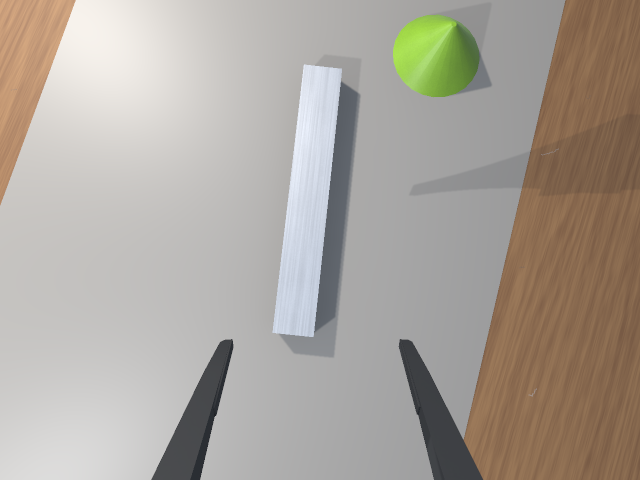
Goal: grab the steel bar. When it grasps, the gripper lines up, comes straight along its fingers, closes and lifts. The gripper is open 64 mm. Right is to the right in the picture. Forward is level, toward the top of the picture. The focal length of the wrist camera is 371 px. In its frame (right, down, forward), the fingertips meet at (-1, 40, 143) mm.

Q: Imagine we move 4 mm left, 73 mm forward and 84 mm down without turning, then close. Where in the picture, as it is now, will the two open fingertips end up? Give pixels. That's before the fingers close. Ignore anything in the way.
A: (257, 198) and (359, 199)

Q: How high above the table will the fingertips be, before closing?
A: 9 mm

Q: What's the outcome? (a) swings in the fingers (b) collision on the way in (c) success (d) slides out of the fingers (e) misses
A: c
